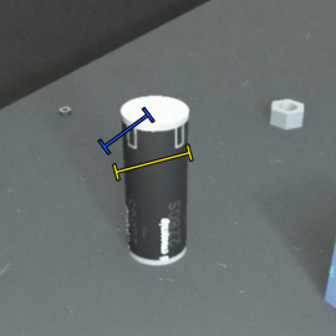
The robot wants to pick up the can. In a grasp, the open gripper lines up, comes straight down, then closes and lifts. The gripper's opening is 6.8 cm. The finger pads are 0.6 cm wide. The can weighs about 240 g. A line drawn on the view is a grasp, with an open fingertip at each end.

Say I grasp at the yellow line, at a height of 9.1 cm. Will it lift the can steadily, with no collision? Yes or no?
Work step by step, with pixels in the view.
Open fingertips: (116, 172) and (189, 152)
Way in: clear.
The fingers overlap it by 4.3 cm from their tips.
Width at the pads: 5.2 cm
Once gripped, the pads press on it about 5° from head-on.
Weight: about 240 g
Center of mass: (156, 183), 0.4 cm horizontally from the middle of where it's gripped
The pads can hold that.
Answer: Yes
